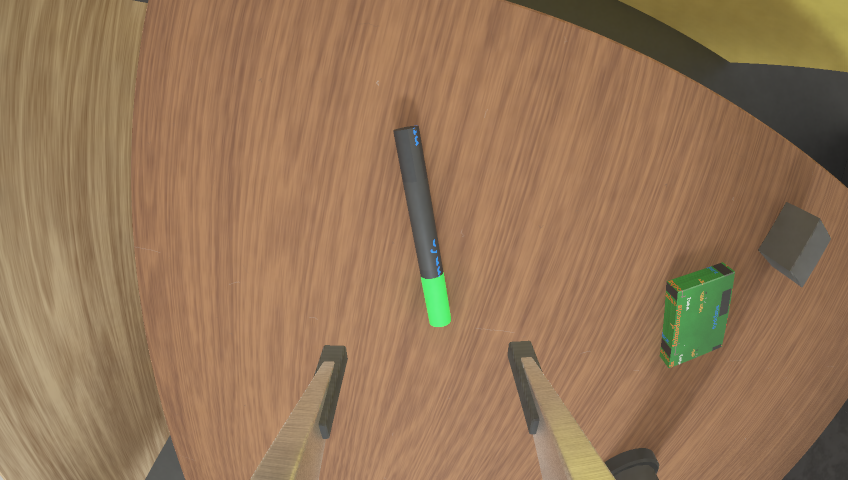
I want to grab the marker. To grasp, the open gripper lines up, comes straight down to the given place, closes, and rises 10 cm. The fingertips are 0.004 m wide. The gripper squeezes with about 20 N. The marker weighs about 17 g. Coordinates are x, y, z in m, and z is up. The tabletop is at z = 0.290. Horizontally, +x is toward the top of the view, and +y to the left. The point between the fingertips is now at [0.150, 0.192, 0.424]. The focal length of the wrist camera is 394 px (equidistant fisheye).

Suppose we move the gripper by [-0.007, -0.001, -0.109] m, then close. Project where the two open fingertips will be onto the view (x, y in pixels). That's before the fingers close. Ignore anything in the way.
[378, 252] and [475, 250]

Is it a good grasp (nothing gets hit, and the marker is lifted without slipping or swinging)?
No.

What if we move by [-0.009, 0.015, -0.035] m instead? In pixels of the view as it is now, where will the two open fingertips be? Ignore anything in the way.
[329, 319] and [459, 317]

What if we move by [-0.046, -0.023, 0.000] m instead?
[409, 432] and [543, 424]
